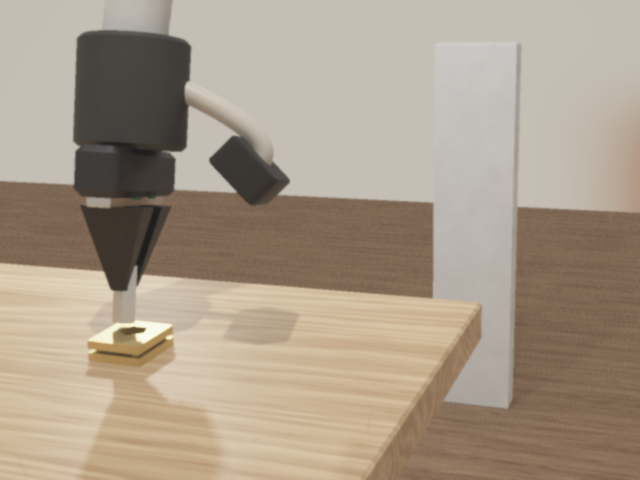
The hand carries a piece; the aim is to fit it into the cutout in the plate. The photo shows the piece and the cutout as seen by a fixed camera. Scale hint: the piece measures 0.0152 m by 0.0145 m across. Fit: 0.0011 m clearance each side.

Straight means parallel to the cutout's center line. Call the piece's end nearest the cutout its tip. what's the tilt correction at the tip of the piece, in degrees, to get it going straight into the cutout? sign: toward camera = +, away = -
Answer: -9°
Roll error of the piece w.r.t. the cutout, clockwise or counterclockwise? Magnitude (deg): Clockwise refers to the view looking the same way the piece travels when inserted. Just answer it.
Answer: counterclockwise, 14 deg
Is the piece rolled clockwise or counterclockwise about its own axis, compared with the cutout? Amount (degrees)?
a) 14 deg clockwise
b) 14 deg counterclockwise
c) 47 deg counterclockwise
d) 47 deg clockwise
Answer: b
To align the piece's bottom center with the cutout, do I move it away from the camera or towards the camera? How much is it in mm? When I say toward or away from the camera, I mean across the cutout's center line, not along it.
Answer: towards, 7.7 mm
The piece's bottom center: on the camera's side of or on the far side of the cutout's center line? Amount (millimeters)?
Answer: far side, 7.7 mm
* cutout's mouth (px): [133, 330]
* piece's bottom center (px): [124, 322]
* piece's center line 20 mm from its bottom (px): [125, 291]
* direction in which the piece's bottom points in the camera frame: [-0.05, 1.00, 0.06]
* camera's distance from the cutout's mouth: 67.4 cm
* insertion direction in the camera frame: [0.02, 0.97, 0.24]
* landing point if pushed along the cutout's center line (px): [124, 327]
